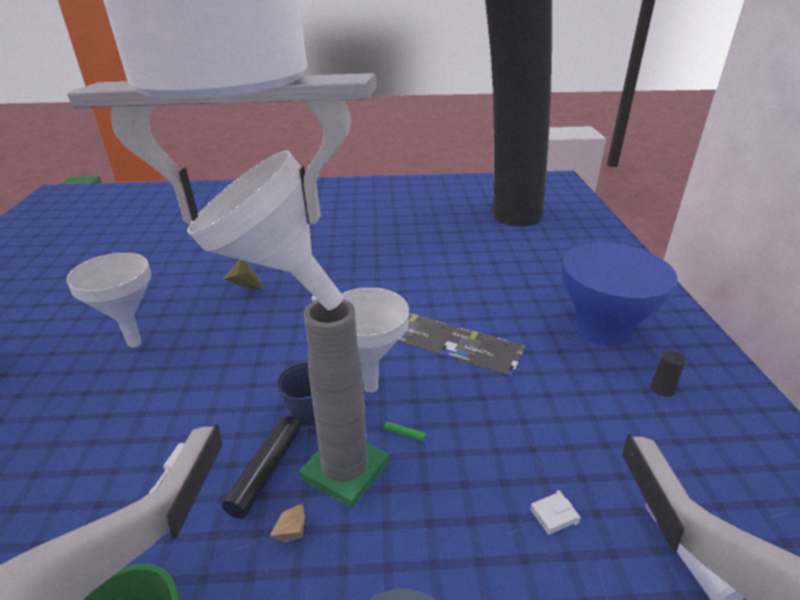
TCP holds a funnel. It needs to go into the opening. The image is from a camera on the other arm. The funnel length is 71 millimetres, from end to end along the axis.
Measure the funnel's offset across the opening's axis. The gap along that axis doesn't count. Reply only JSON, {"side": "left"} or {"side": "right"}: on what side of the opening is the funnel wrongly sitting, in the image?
{"side": "right"}

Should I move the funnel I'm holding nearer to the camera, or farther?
I should move it nearer.

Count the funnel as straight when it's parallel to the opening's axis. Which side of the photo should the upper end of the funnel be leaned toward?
The right.

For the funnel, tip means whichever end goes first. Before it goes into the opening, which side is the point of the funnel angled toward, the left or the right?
It's angled toward the right.

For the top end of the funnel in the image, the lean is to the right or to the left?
left
